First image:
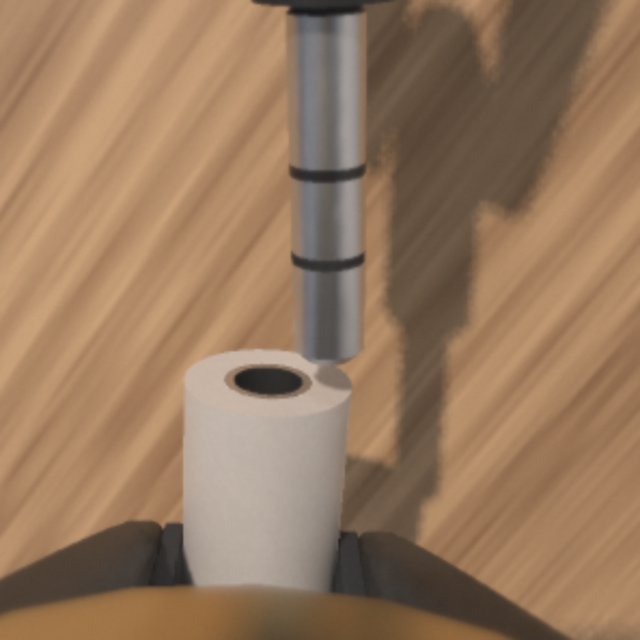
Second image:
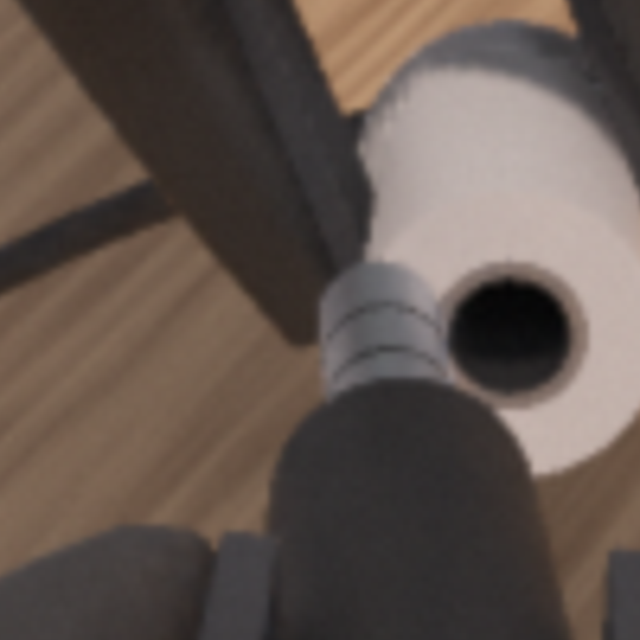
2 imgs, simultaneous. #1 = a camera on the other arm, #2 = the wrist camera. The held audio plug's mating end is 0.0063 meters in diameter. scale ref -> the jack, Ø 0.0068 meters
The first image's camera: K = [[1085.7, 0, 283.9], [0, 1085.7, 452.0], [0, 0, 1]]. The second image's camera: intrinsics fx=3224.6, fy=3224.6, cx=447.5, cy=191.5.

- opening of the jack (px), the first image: (268, 381)
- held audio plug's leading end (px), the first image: (329, 356)
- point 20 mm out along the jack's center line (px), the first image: (278, 172)
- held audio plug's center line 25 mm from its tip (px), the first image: (326, 66)
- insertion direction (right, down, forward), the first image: [-0.05, 0.89, 0.46]
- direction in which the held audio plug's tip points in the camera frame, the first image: [0.03, 0.88, 0.47]
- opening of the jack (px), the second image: (510, 336)
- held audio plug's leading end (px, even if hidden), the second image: (379, 314)
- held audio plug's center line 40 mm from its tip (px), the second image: (412, 588)
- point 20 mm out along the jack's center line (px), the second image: (511, 471)
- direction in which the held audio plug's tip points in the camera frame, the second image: [-0.05, -0.24, 0.97]
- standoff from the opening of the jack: 5.0 mm
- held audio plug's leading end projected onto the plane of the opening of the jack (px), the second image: (382, 285)
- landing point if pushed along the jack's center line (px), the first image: (325, 405)

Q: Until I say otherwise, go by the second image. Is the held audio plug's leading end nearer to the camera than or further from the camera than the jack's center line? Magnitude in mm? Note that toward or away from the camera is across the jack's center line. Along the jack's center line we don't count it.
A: nearer, 2.5 mm

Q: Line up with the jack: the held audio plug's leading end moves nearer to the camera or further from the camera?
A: further

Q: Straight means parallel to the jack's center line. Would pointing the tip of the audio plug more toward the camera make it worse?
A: No

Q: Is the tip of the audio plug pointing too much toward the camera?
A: No
